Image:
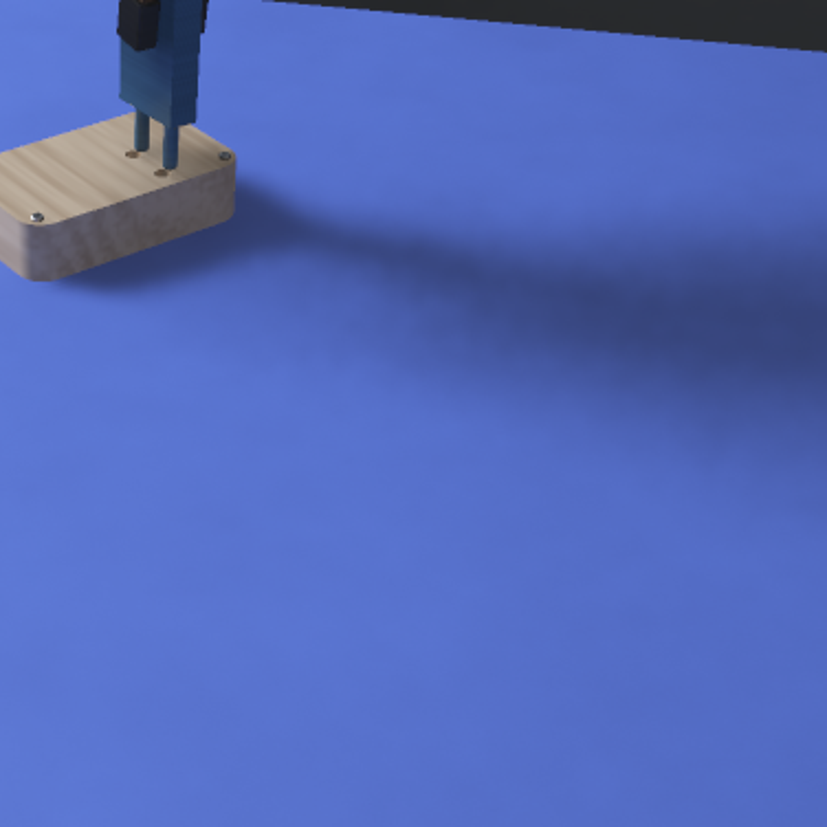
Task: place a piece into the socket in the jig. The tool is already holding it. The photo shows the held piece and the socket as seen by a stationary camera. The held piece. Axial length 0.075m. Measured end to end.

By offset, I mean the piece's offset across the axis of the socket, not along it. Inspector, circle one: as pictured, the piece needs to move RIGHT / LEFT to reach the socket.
Left
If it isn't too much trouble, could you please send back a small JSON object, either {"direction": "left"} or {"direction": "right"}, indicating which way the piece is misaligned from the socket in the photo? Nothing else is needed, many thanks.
{"direction": "right"}
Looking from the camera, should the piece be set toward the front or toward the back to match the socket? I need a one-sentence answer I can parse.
It should be set toward the front.
